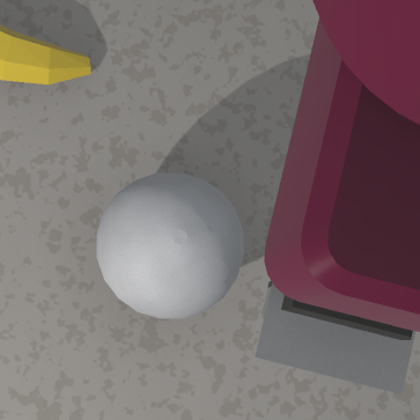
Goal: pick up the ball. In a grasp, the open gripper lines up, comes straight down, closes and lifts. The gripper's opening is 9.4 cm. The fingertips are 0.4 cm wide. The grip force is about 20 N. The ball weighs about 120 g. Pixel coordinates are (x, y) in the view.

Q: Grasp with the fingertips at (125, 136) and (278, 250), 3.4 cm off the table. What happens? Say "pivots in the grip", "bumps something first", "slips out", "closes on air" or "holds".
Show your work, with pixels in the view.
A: Way in: clear.
The fingers overlap it by 2.3 cm from their tips.
They meet a corner or a slope.
That's too steep for friction to hold.
Answer: slips out
